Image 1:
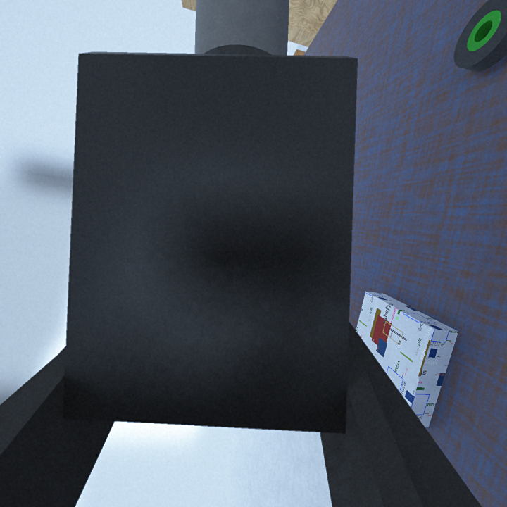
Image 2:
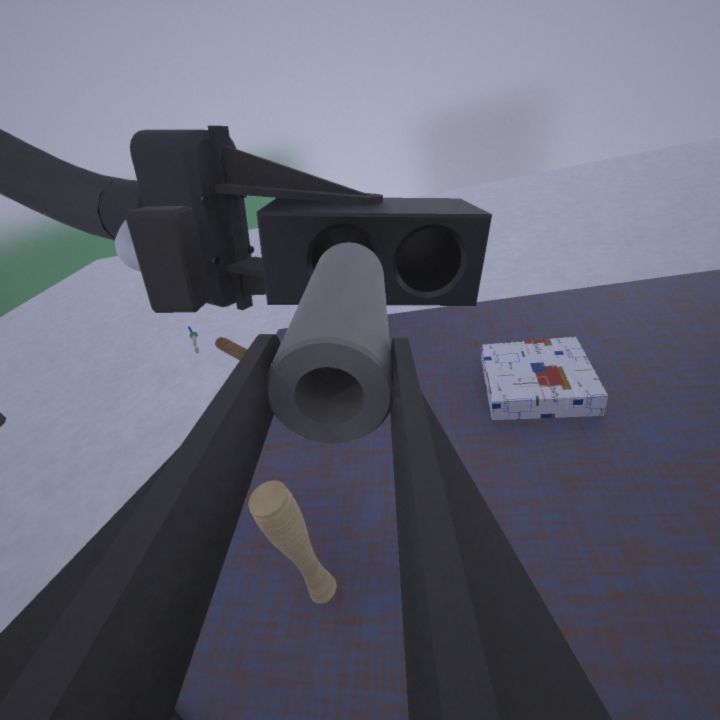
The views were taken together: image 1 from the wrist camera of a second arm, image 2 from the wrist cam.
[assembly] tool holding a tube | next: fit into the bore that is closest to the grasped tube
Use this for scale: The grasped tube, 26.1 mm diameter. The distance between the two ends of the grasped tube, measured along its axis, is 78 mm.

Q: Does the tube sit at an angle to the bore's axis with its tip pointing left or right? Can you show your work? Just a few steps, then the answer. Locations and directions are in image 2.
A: Tip at (349, 277)
50 mm back along its center line: (339, 335)
If it were straight, that would be at (348, 335)
The difference has a component of 8.6 px left
At about 3.76 px/mm, that's 8.6 / 3.76 = 2.3 mm
Its back end leans asin(2.3 / 50) = 3° that way, so its tip points right
Answer: Right
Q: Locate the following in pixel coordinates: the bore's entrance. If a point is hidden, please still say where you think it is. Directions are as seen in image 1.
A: (236, 148)
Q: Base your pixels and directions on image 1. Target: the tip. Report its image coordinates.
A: (240, 78)
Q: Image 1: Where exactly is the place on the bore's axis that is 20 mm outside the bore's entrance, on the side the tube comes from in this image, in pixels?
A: (239, 76)
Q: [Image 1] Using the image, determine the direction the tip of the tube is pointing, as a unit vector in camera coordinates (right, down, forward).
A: [-0.04, 1.00, 0.04]
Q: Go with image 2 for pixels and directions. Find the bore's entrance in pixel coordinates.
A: (343, 262)
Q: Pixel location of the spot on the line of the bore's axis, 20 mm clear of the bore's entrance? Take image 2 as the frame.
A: (342, 276)
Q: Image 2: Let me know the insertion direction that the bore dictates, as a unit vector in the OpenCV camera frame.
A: [-0.02, -0.50, 0.87]
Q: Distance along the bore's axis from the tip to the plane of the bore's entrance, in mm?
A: 21.0 mm
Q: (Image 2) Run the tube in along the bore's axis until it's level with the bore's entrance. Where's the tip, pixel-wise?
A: (349, 262)
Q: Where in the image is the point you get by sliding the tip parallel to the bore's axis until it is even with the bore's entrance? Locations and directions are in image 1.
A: (237, 151)
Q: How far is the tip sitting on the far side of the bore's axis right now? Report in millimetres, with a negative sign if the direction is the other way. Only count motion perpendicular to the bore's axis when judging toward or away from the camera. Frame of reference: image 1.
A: 2.6
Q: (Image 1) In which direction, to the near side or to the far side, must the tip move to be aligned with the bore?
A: Near side
